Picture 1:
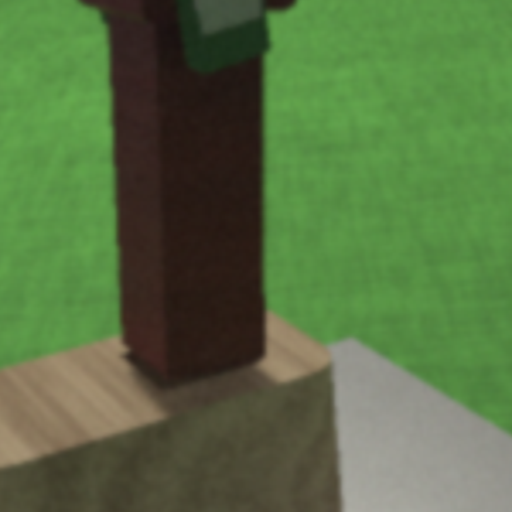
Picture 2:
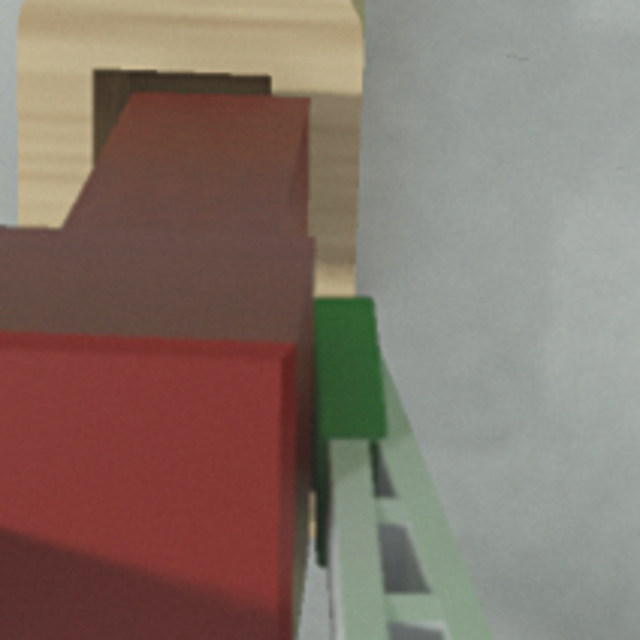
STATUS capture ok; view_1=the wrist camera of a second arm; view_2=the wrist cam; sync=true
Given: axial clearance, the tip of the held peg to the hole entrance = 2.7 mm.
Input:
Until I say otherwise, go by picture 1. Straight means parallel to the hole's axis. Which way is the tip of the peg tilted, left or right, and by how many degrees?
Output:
Left, 5 degrees

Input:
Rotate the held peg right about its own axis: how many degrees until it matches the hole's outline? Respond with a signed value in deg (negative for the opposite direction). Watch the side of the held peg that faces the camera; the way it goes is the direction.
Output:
-1

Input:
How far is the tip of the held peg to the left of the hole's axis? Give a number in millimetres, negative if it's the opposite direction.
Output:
-1

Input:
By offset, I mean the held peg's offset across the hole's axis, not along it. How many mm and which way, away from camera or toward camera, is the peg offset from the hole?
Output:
5 mm toward the camera.

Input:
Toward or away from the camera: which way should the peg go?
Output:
Away from the camera

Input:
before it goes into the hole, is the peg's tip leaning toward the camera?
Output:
yes

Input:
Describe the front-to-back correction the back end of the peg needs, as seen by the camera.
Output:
Leaning toward the camera
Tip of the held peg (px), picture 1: (192, 354)
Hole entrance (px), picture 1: (189, 358)
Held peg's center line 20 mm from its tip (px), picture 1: (189, 241)
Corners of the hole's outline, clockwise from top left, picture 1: (118, 354), (213, 327), (262, 361), (162, 391)
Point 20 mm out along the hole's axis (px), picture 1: (176, 250)
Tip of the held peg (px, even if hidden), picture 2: (221, 178)
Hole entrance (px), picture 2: (180, 155)
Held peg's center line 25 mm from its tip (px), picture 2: (196, 253)
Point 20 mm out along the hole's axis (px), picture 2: (162, 232)
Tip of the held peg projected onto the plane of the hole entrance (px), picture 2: (223, 168)
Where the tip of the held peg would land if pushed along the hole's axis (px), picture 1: (194, 368)

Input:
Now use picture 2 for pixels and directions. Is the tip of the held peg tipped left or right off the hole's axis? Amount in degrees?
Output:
2° right

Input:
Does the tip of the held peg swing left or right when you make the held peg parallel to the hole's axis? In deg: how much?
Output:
2° left

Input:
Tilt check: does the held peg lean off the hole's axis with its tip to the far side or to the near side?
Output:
Far side

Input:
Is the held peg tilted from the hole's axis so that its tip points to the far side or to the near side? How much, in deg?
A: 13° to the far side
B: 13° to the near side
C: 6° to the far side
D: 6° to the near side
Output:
C
